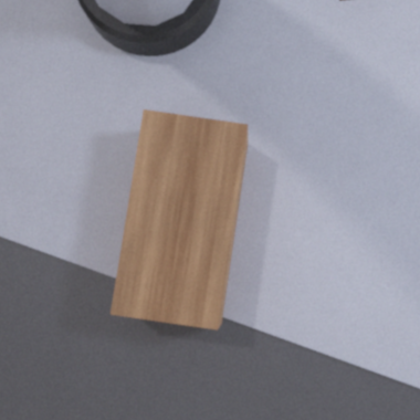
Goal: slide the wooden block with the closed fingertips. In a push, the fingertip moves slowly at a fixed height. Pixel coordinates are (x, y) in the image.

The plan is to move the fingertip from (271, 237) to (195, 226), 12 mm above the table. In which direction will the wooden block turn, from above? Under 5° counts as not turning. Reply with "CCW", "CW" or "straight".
straight
